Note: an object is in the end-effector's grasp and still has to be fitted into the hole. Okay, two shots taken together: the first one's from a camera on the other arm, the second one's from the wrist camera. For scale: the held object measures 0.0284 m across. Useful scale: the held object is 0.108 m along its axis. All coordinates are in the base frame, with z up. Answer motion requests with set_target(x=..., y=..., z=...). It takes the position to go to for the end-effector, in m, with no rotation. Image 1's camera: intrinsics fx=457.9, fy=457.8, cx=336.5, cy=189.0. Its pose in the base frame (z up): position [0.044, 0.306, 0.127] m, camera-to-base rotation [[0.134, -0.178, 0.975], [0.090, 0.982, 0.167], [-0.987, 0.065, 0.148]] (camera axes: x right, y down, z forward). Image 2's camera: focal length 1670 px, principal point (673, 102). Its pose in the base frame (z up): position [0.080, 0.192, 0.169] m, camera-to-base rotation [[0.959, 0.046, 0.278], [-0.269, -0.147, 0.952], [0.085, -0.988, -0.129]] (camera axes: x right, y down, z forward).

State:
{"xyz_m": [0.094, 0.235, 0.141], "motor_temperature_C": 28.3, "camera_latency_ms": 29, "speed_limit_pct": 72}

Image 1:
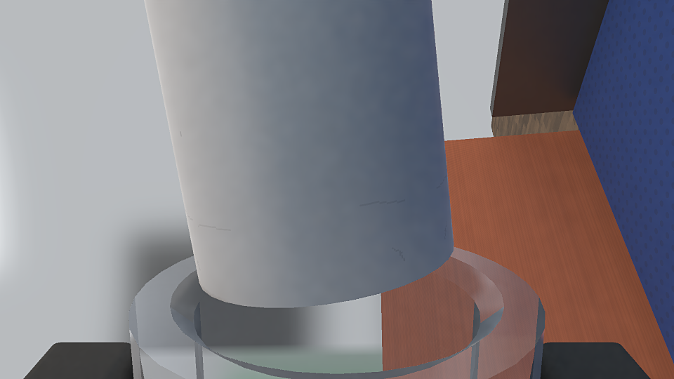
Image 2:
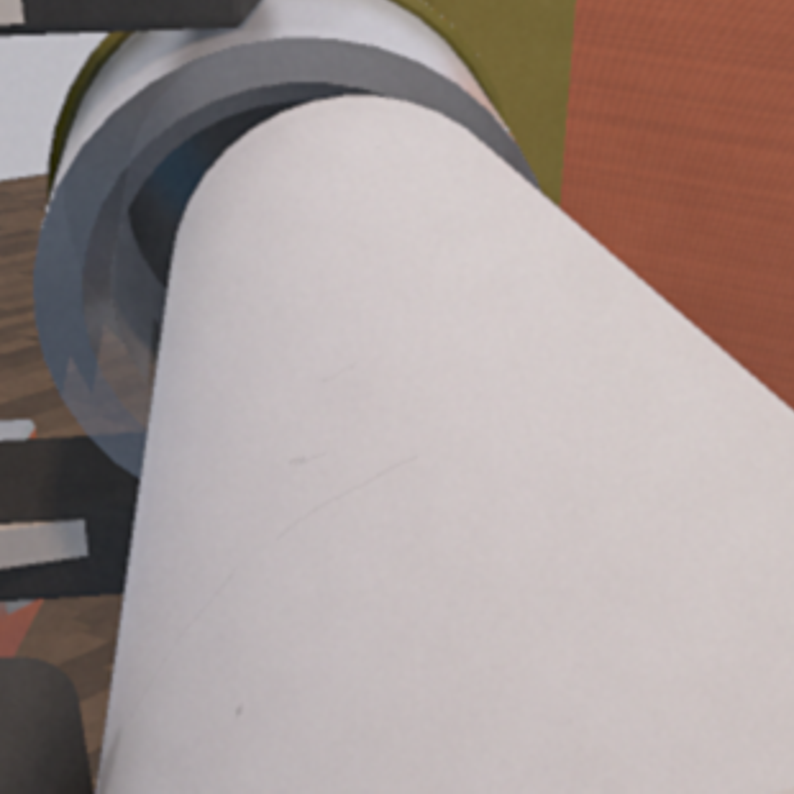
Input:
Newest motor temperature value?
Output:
28.3 C
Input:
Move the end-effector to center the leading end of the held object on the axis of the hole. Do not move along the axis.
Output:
set_target(x=0.090, y=0.235, z=0.139)
